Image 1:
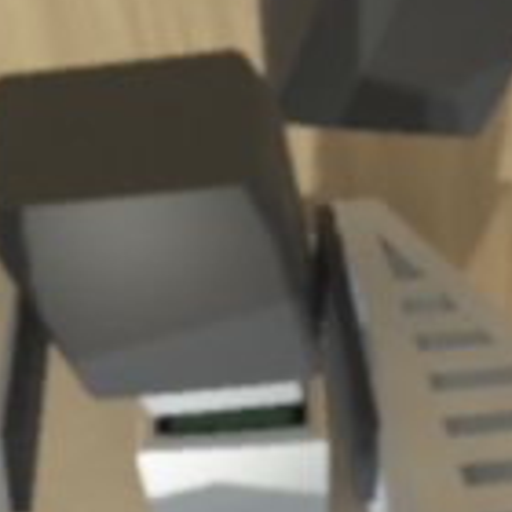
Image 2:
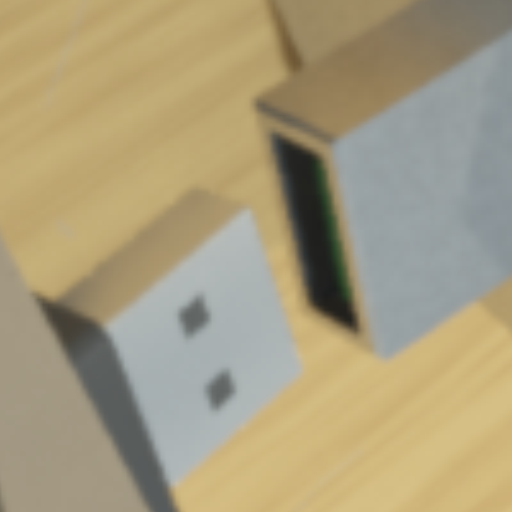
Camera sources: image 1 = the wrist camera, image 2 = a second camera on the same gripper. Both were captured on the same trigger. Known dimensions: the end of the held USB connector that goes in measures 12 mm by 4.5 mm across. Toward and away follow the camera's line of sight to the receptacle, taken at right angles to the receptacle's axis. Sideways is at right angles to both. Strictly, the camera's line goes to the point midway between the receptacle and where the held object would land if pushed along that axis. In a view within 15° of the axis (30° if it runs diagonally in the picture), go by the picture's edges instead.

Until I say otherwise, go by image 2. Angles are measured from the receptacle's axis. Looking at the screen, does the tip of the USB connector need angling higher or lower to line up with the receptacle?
Lower
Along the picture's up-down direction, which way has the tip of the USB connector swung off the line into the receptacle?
Upward
